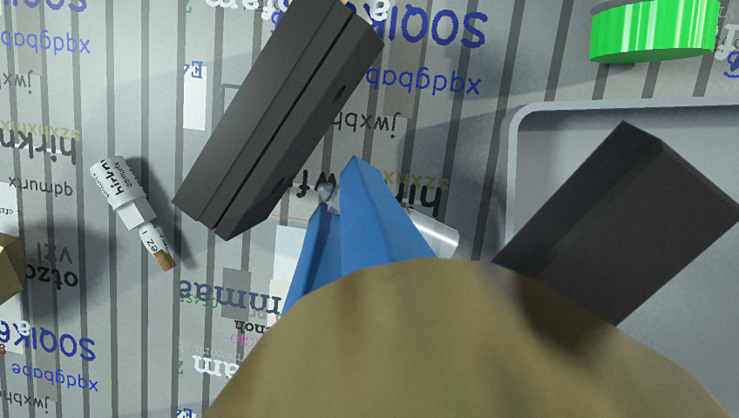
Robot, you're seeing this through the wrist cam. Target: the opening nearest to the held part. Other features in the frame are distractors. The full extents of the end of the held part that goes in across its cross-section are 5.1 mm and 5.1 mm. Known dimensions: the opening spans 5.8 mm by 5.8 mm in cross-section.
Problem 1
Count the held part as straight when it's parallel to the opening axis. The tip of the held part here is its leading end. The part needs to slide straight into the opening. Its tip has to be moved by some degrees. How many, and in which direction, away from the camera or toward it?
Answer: 15 degrees, away from the camera.
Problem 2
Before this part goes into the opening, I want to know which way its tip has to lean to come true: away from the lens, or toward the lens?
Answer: Away from the lens
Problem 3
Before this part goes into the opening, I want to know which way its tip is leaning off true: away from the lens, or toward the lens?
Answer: Toward the lens
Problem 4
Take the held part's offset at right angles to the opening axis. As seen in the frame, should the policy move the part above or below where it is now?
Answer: Below
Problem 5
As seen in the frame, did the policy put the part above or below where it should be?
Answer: Above
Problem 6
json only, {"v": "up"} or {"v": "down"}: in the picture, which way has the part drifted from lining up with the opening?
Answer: {"v": "up"}
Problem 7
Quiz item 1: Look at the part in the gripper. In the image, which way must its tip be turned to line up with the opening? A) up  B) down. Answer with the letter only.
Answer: A
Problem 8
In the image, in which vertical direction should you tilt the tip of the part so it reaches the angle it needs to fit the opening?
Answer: Up
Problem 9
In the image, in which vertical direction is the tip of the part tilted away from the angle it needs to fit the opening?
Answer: Down
